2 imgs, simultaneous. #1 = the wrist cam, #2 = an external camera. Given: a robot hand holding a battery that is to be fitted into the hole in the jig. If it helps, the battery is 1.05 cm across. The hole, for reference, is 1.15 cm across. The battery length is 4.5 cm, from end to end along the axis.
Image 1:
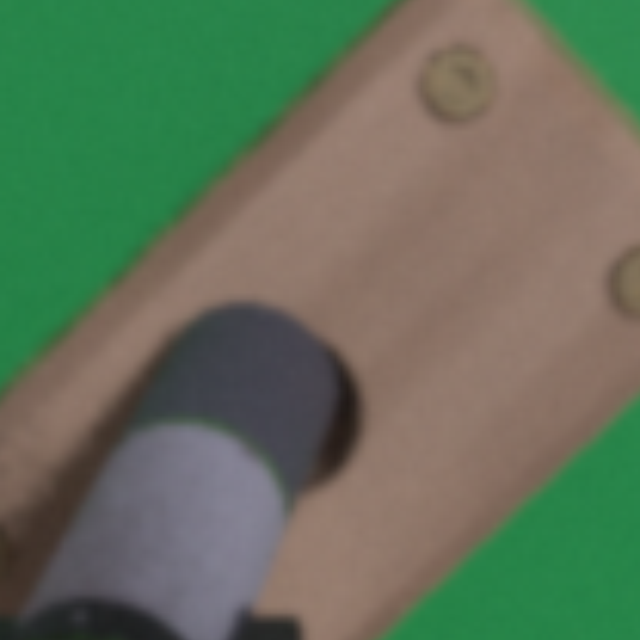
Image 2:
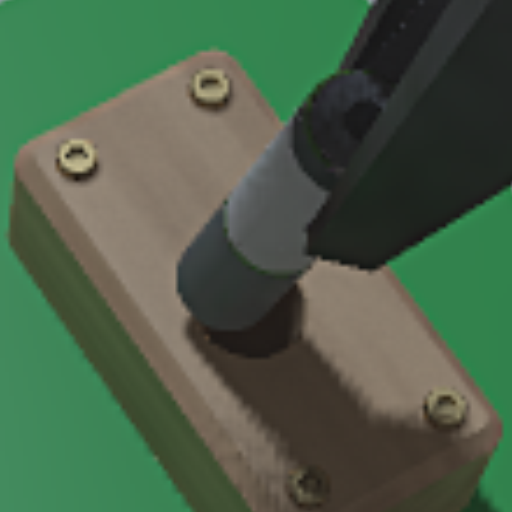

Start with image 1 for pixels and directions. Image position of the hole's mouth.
(270, 413)
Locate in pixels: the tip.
(253, 378)
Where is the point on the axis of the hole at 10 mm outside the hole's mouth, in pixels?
(258, 450)
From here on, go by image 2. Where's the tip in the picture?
(224, 282)
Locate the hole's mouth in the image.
(251, 306)
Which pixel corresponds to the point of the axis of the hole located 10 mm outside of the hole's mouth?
(263, 260)
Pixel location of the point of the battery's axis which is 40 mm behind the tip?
(348, 140)
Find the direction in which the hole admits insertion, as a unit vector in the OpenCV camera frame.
[-0.02, 0.36, 0.93]
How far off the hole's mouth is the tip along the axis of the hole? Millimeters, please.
5 mm
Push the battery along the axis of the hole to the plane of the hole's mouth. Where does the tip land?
(219, 304)
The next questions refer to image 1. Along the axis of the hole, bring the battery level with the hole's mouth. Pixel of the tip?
(259, 362)
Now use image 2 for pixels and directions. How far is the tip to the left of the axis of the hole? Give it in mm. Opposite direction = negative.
3
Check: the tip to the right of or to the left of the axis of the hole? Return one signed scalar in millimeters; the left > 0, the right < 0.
3
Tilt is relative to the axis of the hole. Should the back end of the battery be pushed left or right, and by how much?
Left, 11°
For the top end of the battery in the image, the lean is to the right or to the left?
right
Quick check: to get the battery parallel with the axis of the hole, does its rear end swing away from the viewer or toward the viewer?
away
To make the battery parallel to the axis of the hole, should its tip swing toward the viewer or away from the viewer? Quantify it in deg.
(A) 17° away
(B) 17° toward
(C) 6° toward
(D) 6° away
C
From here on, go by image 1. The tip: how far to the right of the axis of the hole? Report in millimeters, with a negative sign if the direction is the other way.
0
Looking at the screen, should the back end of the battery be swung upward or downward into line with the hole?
upward
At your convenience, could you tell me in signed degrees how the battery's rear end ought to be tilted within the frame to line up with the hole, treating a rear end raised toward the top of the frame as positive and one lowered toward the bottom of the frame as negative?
+10°
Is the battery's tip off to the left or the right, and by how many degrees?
The right, 7°
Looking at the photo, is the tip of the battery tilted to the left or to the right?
To the right.
